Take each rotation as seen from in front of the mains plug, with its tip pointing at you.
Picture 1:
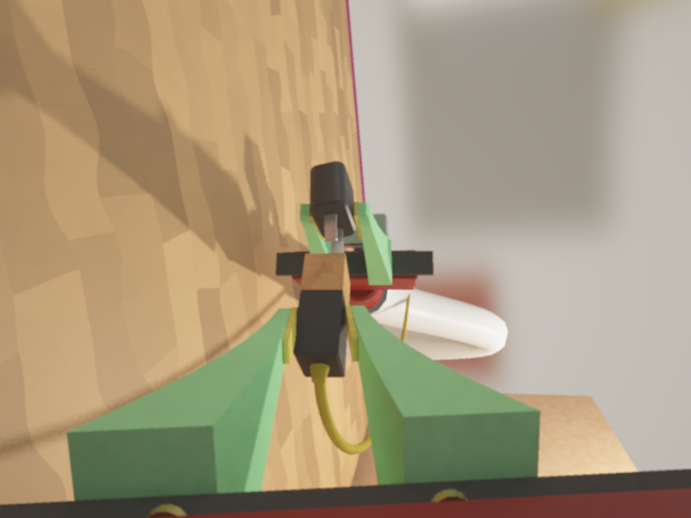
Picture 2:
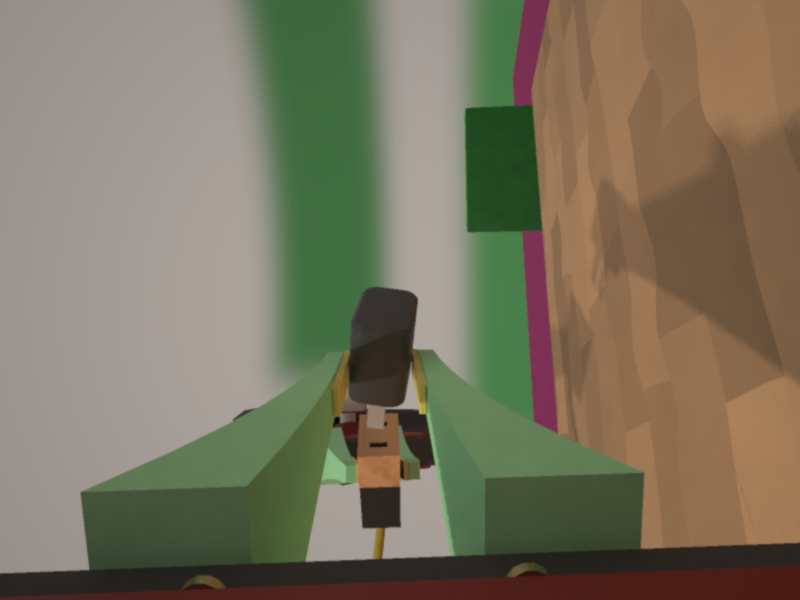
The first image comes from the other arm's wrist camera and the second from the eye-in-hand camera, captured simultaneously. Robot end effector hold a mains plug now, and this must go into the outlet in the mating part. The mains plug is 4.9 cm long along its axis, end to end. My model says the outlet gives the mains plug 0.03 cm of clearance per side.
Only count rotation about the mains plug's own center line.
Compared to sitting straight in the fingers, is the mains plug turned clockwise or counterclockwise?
Counterclockwise

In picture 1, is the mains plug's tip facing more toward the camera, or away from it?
Toward
